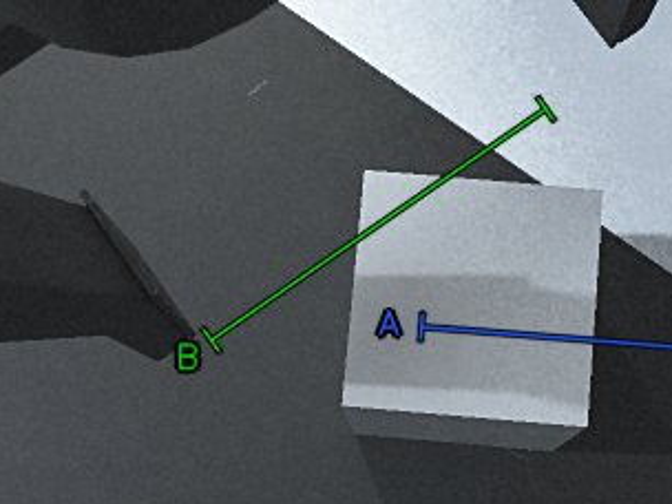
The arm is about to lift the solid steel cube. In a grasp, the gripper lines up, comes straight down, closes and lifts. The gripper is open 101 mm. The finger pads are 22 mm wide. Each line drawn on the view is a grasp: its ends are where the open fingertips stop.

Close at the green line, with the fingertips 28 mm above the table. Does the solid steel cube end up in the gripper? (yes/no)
no
